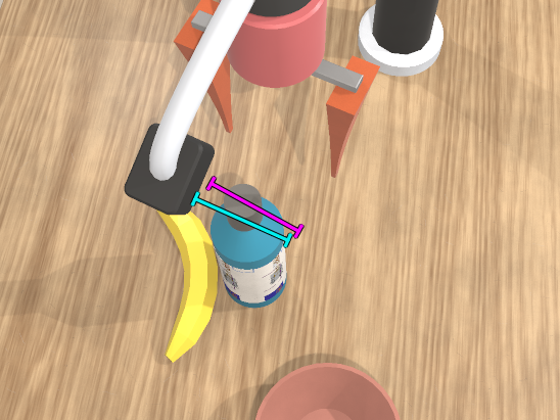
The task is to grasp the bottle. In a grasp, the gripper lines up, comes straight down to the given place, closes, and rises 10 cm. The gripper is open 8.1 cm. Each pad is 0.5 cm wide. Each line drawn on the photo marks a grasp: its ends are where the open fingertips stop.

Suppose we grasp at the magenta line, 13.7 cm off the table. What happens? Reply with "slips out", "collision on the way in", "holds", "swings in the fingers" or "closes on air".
slips out
